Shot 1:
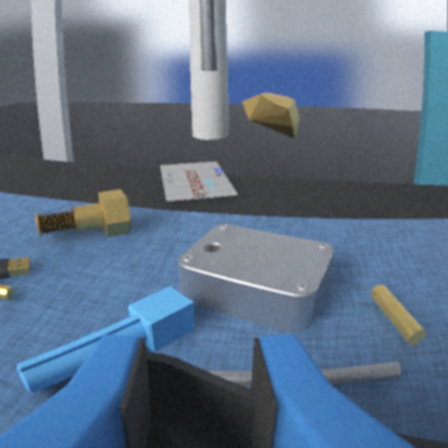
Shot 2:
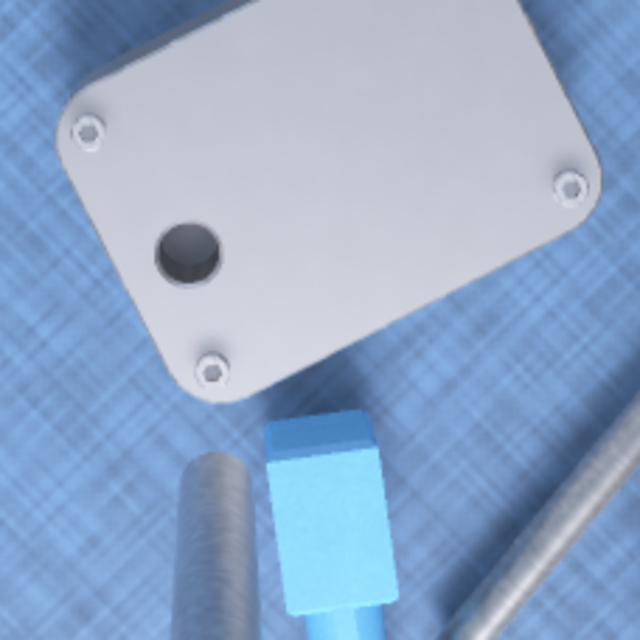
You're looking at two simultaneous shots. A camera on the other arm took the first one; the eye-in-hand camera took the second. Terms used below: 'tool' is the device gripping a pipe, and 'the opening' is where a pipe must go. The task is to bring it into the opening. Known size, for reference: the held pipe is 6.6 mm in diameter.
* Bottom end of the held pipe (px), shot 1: x=209, y=70
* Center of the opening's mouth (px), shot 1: x=212, y=247
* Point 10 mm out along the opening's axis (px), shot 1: x=212, y=228
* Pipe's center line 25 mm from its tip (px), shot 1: x=207, y=9
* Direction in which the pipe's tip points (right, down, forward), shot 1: [0.03, 0.97, 0.24]
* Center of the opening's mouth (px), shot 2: x=188, y=254
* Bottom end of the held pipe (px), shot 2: x=216, y=489
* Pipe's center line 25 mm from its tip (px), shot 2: x=216, y=608
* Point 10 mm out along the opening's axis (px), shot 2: x=187, y=271
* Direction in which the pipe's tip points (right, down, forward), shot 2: [0.00, -0.02, 1.00]
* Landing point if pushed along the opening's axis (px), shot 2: x=216, y=269
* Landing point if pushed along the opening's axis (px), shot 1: x=213, y=251
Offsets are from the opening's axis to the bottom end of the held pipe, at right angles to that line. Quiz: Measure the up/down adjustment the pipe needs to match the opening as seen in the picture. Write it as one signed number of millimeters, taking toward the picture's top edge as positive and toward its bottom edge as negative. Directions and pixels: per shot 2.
+2.1 mm
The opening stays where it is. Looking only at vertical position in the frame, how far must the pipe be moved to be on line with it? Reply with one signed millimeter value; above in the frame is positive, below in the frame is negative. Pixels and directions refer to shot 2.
+2.1 mm
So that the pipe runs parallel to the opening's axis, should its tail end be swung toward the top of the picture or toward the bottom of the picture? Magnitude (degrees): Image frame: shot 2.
0°
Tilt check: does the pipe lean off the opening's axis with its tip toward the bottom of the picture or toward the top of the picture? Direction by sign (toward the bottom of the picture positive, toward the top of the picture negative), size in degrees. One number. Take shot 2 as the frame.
0
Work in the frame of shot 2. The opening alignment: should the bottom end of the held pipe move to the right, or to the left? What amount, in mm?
Left, 3.6 mm
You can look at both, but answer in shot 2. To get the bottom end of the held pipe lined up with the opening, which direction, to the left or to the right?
Left
